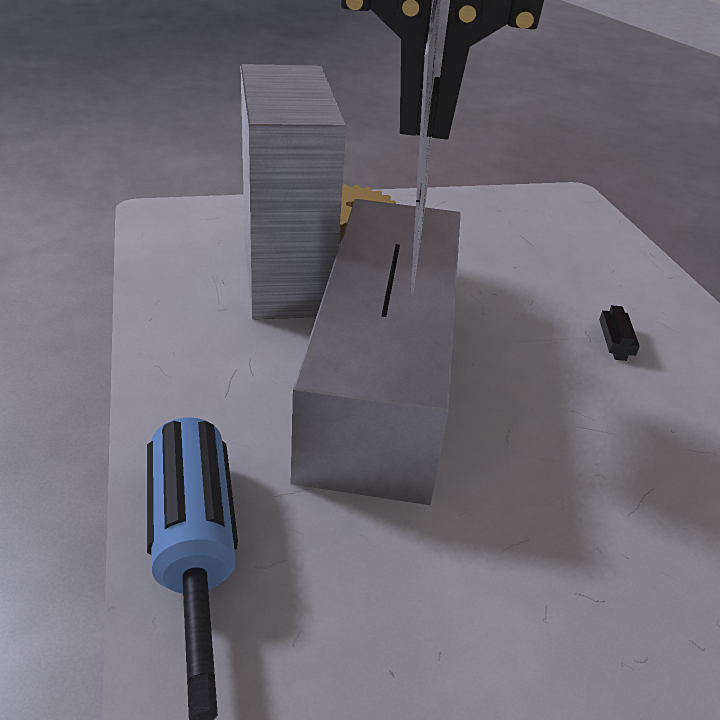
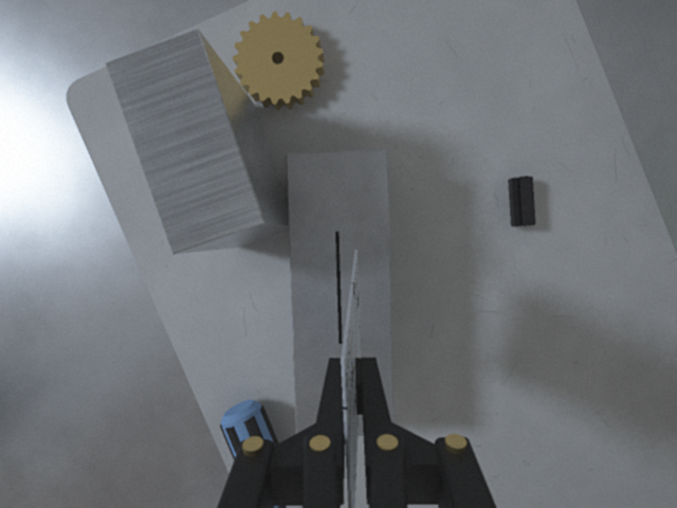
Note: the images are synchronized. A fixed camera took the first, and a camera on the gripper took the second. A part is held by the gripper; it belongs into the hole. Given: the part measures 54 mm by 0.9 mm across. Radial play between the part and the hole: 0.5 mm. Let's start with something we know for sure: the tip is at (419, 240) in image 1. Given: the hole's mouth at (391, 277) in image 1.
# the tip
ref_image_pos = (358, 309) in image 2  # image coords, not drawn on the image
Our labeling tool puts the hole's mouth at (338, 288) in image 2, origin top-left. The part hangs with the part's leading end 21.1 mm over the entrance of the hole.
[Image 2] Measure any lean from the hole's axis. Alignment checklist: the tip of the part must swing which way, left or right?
left
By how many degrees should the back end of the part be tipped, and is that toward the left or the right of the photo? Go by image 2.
2°, toward the right.
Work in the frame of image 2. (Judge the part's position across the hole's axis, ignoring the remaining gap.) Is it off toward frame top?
No
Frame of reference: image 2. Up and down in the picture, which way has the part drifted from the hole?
Down
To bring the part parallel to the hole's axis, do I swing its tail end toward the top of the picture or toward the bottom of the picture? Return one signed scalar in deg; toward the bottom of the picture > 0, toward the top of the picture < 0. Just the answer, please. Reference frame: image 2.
-14
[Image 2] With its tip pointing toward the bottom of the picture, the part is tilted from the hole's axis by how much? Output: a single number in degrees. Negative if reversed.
-14
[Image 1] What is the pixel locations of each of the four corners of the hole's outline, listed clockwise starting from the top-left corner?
(395, 244), (400, 245), (386, 316), (381, 315)
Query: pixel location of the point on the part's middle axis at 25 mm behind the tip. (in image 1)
(422, 184)
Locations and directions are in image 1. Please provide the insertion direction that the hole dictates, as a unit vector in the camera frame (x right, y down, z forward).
[-0.07, 0.79, 0.61]
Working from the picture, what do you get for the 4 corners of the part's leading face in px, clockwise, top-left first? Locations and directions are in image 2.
(355, 252), (357, 252), (360, 361), (358, 361)
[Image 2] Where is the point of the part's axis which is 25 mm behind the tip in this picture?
(356, 336)
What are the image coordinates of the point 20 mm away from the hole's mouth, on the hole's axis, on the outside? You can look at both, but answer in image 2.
(337, 293)
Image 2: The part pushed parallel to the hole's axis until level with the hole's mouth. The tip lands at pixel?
(357, 301)
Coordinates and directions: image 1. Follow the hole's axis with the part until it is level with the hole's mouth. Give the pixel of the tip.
(412, 290)
